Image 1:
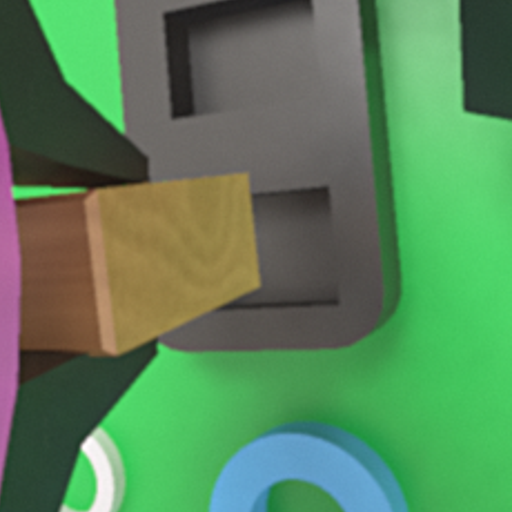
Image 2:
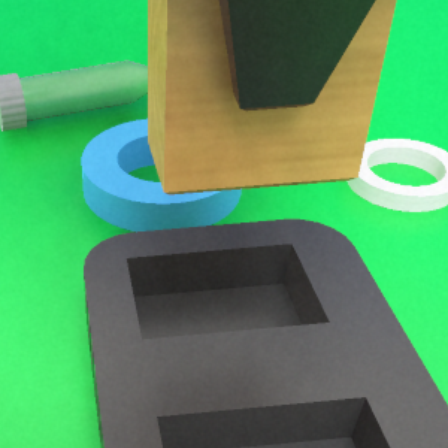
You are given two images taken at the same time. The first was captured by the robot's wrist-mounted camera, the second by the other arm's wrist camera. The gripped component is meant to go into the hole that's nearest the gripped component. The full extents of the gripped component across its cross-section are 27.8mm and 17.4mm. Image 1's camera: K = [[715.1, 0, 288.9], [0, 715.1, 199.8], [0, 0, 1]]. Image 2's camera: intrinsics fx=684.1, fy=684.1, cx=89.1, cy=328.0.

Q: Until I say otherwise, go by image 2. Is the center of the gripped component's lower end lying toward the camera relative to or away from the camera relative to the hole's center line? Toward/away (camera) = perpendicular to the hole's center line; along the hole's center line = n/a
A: Toward

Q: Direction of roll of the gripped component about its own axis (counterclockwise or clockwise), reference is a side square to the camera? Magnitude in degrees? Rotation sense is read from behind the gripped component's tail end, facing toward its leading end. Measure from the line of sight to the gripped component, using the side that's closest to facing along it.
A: 16.2° counterclockwise

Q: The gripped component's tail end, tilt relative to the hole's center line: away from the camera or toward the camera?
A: Away

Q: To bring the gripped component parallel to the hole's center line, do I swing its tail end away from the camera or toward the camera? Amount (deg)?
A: 4.8° toward

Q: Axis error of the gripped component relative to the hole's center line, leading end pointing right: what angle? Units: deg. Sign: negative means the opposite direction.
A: 1.5
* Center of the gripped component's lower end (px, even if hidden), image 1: (177, 234)
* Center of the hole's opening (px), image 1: (255, 251)
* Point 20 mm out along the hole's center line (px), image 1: (206, 258)
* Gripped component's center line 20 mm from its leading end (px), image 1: (102, 253)
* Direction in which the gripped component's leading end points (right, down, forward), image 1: [0.36, -0.08, 0.93]
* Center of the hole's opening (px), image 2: (221, 288)
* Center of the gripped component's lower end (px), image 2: (245, 163)
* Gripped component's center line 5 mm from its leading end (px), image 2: (249, 132)
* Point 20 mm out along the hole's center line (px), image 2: (232, 197)
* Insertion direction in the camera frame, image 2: [0.05, 0.71, 0.70]
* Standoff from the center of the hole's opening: 29.0 mm
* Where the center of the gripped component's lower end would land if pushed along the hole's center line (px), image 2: (227, 304)
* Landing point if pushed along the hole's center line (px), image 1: (252, 229)
